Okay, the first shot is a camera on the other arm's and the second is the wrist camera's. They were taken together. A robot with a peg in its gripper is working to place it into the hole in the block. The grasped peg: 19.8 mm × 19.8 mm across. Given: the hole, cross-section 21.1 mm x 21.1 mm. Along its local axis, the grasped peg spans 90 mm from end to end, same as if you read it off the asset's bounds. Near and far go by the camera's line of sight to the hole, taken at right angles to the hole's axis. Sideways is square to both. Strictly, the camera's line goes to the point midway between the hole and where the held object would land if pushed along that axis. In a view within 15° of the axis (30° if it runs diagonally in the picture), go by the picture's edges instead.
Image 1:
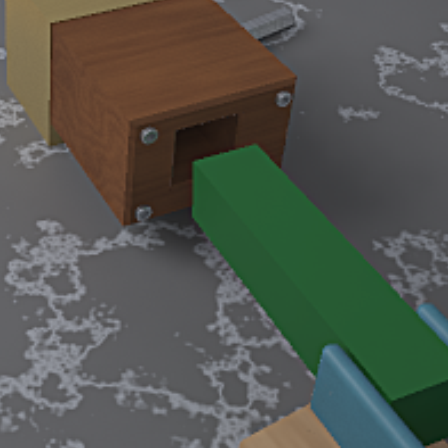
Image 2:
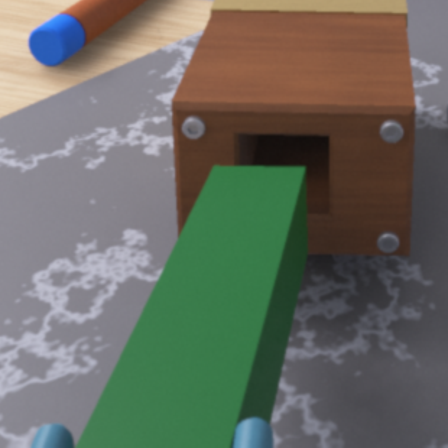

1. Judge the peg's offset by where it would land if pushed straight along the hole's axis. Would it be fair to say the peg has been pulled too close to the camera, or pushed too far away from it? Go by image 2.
pulled
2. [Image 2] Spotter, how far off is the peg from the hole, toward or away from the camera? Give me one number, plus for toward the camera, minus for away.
+1 mm
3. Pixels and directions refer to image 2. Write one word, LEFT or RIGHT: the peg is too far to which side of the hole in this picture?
LEFT
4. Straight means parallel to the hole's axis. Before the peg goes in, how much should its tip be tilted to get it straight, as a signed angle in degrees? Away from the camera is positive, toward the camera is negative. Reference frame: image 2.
-4°
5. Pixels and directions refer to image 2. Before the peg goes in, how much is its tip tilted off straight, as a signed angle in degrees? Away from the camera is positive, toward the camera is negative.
+4°
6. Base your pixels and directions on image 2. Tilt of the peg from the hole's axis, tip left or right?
right
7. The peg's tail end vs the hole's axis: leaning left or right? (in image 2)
left
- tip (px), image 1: [224, 180]
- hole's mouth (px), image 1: [206, 151]
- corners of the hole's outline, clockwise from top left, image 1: [178, 132], [240, 115], [233, 169], [172, 187]
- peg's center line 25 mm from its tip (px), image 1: [269, 233]
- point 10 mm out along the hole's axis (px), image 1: [224, 171]
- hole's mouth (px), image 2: [284, 177]
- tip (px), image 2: [261, 208]
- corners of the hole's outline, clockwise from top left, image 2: [237, 136], [329, 137], [328, 217], [240, 215]
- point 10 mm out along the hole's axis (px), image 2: [279, 202]
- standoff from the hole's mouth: 15 mm
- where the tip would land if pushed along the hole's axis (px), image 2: [269, 169]
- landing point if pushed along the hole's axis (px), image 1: [196, 149]
